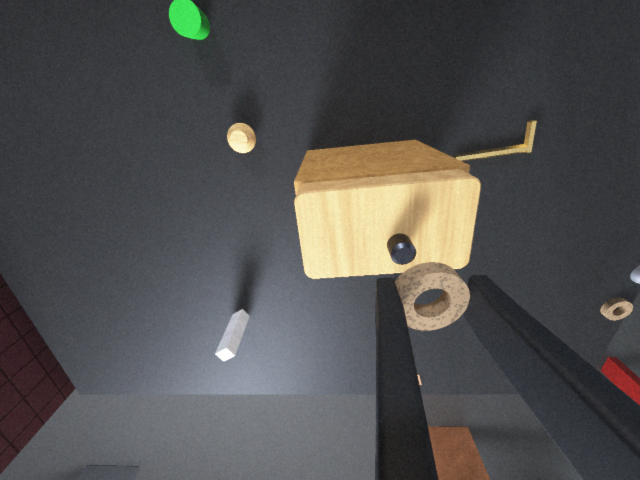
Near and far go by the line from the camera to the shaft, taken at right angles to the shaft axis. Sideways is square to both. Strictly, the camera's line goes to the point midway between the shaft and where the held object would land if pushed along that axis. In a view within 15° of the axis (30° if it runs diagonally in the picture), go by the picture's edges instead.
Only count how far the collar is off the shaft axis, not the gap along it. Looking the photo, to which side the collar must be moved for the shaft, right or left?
Left
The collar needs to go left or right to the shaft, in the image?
Left
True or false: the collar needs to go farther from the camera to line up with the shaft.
True
